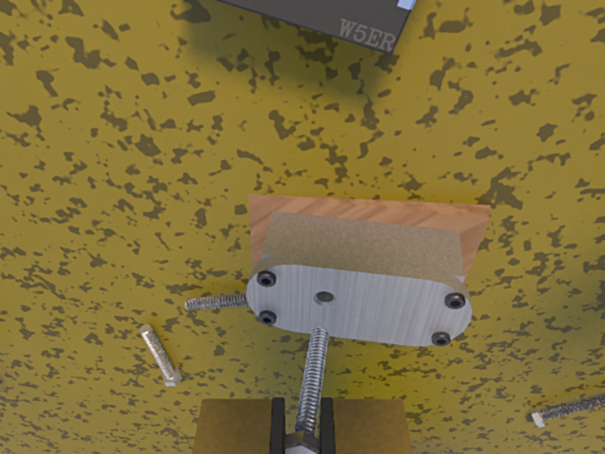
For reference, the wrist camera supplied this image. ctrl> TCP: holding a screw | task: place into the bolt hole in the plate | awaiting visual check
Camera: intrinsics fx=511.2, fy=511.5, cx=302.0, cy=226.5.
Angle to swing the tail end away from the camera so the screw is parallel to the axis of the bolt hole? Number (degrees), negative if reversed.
12
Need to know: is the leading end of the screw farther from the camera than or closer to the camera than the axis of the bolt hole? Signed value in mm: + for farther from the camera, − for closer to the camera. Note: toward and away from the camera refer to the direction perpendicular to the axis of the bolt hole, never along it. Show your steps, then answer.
Tip at x=320, y=333, bolt hole at x=324, y=298
Gap along the axis ≈ 11.8 mm
Pushed straight in, it lands at x=325, y=293
Its miss has a component of 5.9 px closer to the camera
Scale that way ≈ 2.62 px/mm
Offset = 5.9 / 2.62 = 2.3 mm
So: -2.3
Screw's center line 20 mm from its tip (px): x=309, y=404
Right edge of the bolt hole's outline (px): x=333, y=300
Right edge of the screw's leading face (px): x=328, y=334
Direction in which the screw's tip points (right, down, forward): [0.14, -0.51, 0.85]
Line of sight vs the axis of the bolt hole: 51°
